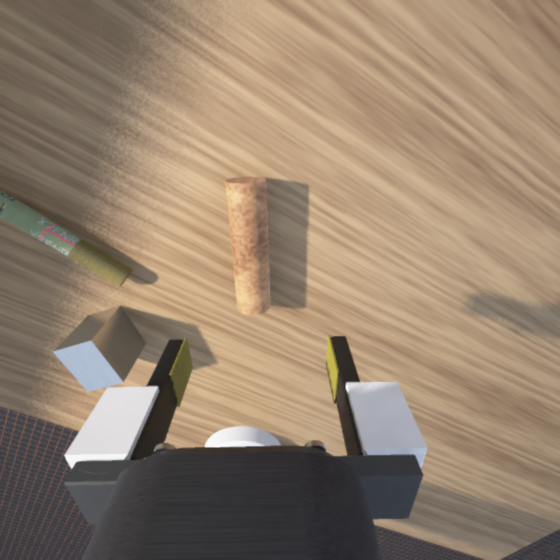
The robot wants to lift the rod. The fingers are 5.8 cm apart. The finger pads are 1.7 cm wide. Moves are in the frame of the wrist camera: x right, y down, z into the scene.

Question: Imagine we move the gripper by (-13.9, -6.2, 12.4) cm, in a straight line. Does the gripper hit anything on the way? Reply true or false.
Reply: true

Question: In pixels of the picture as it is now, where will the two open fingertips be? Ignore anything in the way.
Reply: (66, 242) and (136, 240)

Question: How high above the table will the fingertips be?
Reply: -1.8 cm

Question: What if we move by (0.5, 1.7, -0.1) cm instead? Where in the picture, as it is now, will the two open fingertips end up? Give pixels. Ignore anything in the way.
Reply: (200, 395) and (339, 392)

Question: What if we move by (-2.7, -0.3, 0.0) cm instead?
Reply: (126, 345) and (262, 342)
